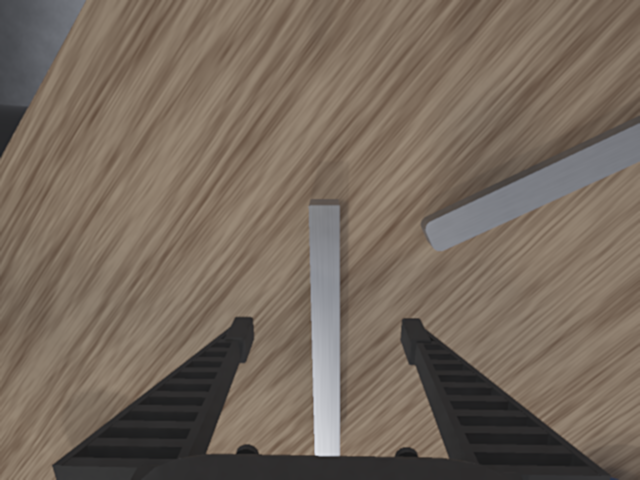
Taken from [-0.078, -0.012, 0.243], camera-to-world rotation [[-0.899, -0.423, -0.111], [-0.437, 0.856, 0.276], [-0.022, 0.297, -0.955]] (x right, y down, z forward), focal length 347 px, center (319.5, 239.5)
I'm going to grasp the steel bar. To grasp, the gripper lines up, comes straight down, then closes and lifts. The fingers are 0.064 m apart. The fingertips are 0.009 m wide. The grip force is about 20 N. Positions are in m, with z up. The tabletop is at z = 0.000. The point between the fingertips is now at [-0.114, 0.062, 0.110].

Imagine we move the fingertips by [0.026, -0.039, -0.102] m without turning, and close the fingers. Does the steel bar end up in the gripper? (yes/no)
no

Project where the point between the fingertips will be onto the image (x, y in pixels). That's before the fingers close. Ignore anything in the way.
[318, 187]

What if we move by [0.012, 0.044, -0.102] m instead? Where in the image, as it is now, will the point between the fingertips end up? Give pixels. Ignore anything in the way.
[286, 294]

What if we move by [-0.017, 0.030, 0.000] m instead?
[330, 392]

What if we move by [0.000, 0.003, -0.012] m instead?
[324, 319]

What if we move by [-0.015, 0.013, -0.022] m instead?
[342, 337]

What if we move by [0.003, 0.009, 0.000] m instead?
[311, 342]

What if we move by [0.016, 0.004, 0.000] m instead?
[289, 321]

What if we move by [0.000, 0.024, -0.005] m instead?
[304, 362]

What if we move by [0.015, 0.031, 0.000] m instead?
[267, 369]
